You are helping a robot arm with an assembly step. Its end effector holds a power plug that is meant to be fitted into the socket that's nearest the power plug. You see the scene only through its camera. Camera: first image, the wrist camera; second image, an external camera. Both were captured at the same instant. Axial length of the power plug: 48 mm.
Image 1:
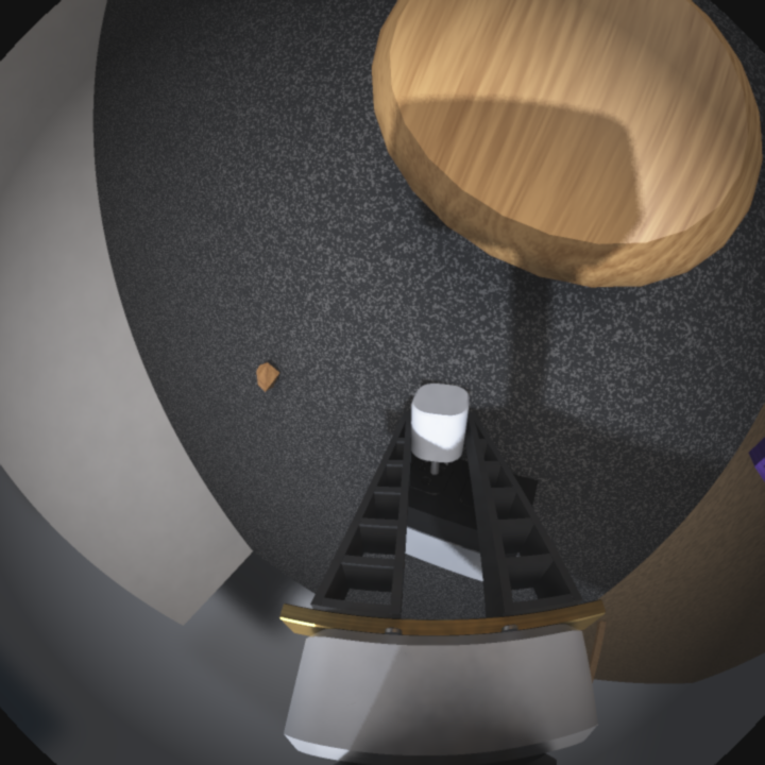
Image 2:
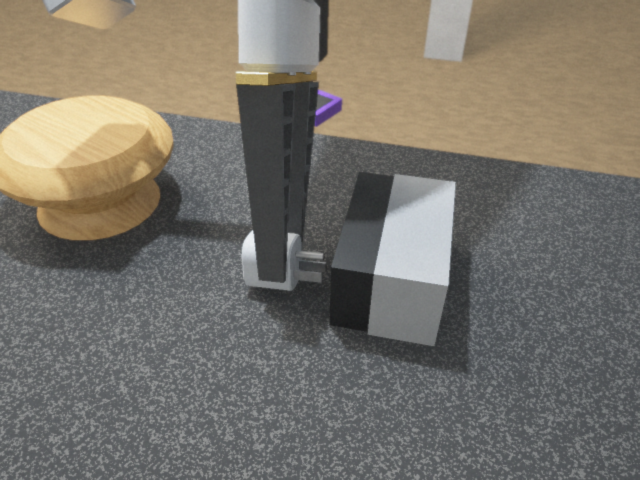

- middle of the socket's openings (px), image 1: x=429, y=474
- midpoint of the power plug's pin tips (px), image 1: x=436, y=465
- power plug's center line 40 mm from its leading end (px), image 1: x=440, y=411
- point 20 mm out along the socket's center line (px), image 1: x=430, y=452
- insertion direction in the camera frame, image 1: [0.07, 0.84, 0.54]
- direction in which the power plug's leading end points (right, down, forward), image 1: [0.03, 0.88, 0.48]
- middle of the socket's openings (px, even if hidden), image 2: x=338, y=272
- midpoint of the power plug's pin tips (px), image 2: x=324, y=265
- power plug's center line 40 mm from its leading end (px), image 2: x=262, y=258
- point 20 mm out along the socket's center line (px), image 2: x=306, y=267
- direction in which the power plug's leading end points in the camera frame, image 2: [0.97, 0.09, -0.20]
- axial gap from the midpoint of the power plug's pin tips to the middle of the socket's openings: 9.8 mm
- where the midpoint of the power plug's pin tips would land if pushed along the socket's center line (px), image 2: x=339, y=267
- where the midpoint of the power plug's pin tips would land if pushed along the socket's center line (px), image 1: x=435, y=476
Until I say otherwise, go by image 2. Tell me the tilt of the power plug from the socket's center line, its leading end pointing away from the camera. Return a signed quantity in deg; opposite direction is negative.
-3
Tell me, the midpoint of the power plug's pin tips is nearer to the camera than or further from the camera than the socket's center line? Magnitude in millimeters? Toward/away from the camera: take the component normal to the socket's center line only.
further, 2.9 mm
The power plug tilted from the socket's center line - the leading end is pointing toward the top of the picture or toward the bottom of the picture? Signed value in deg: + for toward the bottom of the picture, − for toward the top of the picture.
-3
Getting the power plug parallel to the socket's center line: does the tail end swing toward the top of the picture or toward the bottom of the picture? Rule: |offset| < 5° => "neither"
neither
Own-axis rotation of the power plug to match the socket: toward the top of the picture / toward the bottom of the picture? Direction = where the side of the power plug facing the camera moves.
down
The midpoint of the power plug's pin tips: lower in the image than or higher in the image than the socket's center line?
higher
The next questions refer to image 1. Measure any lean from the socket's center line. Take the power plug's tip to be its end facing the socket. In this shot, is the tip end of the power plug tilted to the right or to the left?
It's tilted to the left.
